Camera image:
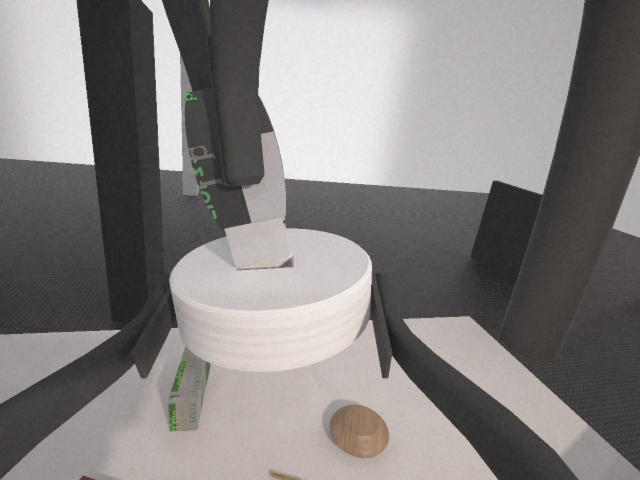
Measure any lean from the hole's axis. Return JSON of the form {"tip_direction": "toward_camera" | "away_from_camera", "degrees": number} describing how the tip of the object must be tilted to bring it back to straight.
{"tip_direction": "away_from_camera", "degrees": 4}
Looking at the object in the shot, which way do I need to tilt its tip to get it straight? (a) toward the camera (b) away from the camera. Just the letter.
b
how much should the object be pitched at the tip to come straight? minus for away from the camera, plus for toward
-4°
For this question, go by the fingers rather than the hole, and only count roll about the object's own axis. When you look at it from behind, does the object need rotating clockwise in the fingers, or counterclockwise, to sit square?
counterclockwise
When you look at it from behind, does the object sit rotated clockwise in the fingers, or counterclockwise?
clockwise
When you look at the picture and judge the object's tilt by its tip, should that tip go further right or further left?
The tip should go further left.
